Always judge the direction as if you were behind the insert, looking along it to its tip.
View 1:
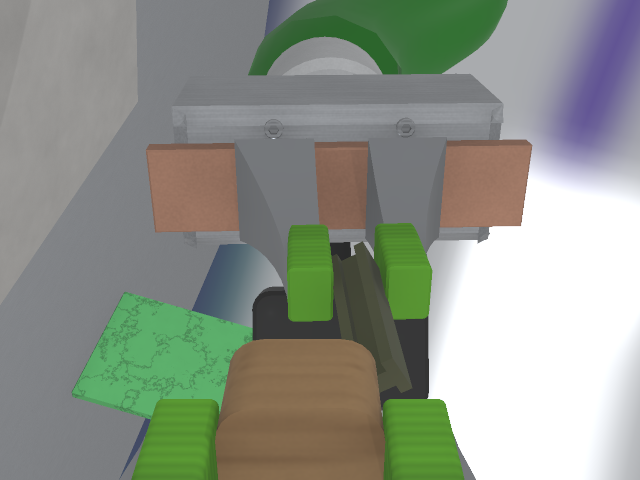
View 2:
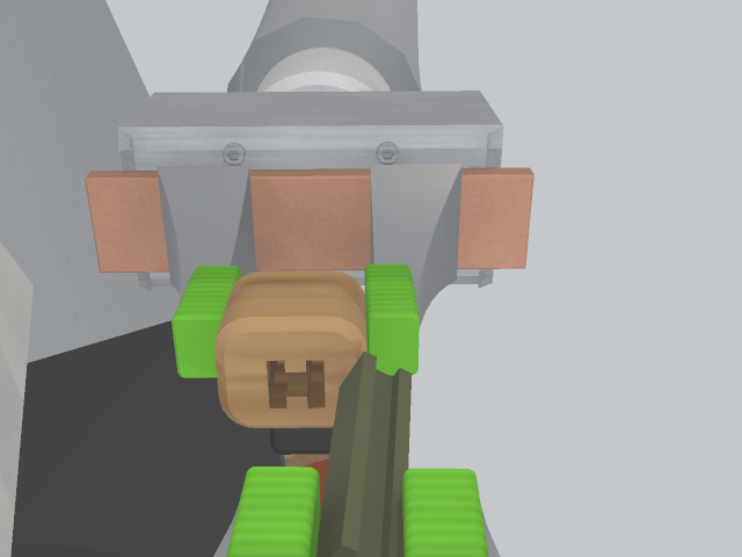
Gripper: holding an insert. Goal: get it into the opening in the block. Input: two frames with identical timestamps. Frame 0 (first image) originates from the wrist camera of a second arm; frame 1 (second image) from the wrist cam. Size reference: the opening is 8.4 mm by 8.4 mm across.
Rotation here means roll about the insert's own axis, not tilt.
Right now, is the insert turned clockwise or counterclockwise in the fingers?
clockwise
